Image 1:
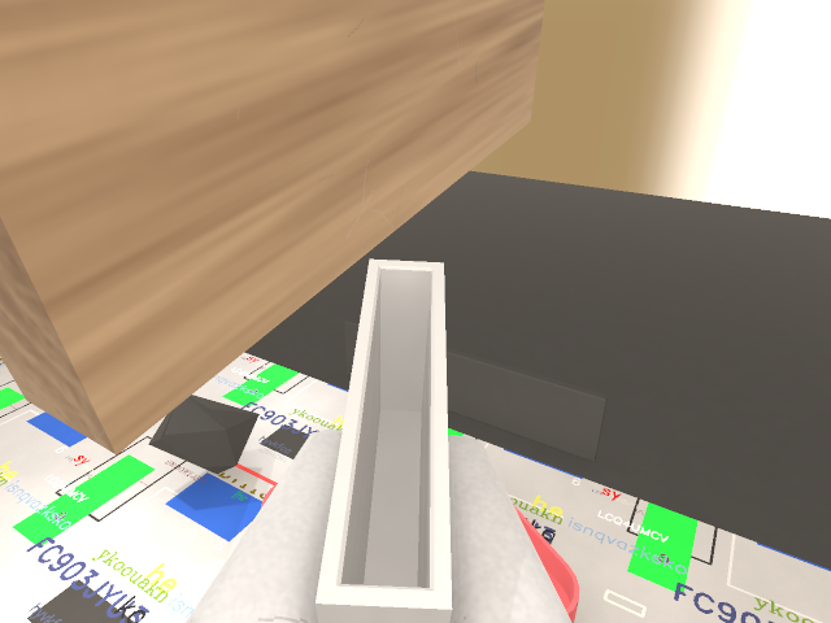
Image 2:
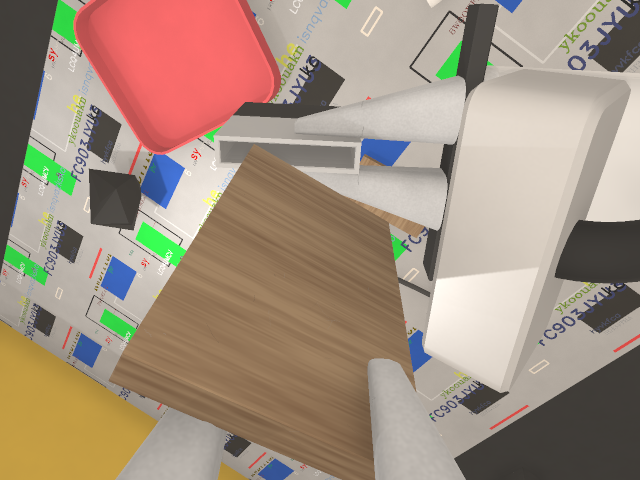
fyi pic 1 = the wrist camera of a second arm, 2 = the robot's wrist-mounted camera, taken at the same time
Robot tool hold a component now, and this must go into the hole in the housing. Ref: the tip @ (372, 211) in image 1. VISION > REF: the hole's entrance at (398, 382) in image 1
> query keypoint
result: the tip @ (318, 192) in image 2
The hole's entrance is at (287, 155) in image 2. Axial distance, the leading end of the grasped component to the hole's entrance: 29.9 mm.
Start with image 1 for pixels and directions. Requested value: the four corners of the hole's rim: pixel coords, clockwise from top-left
(380, 266), (431, 269), (429, 585), (340, 581)

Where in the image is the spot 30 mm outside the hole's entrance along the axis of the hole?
(406, 144)

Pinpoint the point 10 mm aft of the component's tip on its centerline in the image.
(364, 62)

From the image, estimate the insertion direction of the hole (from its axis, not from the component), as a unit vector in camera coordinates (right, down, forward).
[-0.04, 0.77, 0.63]

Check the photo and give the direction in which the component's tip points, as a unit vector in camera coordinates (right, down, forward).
[0.00, 0.80, 0.60]

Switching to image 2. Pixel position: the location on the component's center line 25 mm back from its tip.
(312, 232)

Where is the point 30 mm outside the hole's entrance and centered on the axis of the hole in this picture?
(279, 184)

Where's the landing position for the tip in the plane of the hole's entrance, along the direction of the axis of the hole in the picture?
(320, 162)

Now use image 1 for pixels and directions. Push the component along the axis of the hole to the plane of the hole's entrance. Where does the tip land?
(374, 464)

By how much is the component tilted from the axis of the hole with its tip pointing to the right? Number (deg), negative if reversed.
2

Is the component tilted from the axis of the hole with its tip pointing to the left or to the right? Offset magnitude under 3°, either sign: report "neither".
neither

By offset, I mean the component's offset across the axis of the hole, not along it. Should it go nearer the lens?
No

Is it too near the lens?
Yes

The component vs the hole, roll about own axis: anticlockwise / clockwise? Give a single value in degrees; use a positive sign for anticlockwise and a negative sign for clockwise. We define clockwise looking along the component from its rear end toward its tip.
-28

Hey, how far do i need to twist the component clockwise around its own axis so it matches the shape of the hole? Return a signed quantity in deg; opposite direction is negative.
-28

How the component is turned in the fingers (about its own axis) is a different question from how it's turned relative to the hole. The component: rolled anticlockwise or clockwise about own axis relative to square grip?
Clockwise

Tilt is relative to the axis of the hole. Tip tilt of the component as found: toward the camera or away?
As found, the tip is tilted 3° toward the camera.

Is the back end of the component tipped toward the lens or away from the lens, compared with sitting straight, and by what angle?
Away from the lens, 3°
